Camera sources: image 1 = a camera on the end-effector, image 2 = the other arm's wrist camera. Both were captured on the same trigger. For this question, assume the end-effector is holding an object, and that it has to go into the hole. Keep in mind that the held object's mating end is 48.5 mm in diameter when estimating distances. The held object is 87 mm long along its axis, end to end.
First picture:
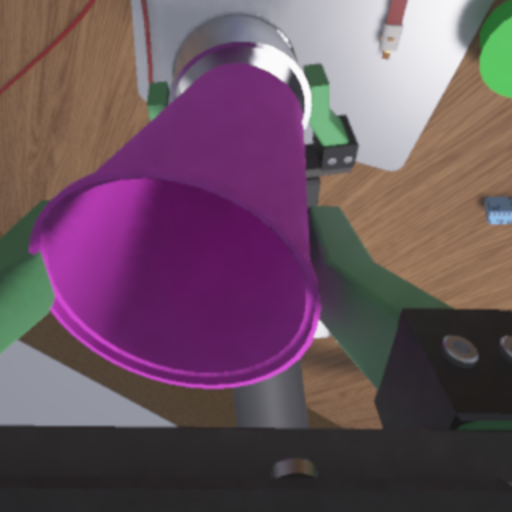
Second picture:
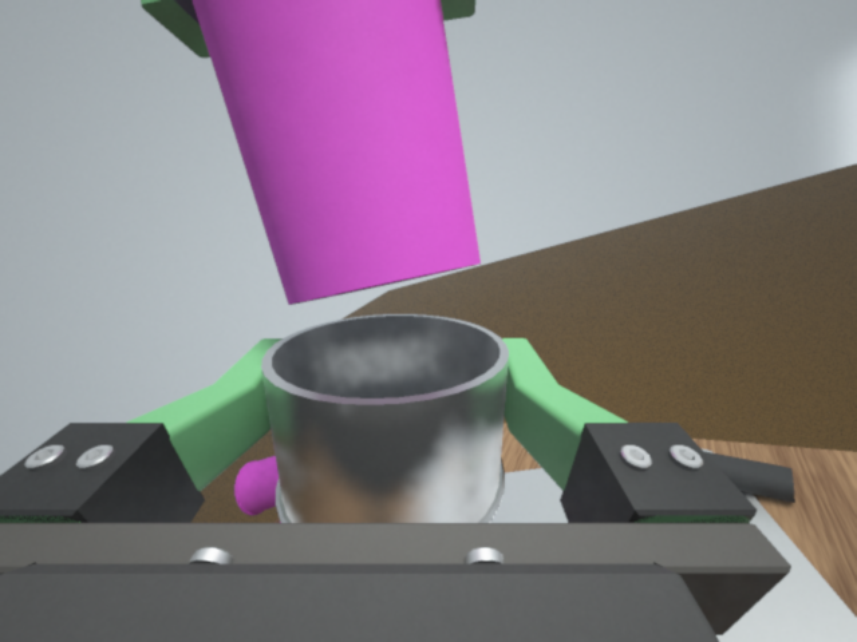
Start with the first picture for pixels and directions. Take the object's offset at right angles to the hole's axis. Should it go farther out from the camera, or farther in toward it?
Farther out from the camera, 2.7 mm.

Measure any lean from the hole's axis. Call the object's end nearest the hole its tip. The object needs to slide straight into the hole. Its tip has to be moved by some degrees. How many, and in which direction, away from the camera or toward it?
9 degrees, toward the camera.

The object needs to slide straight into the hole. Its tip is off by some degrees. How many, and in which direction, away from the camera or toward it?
9 degrees, away from the camera.

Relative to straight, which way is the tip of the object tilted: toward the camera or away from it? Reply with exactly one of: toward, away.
away

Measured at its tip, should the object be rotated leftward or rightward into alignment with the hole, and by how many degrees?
Leftward, 12°

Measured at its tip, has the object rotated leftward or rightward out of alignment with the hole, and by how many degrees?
Rightward, 12°

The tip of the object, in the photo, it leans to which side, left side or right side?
right
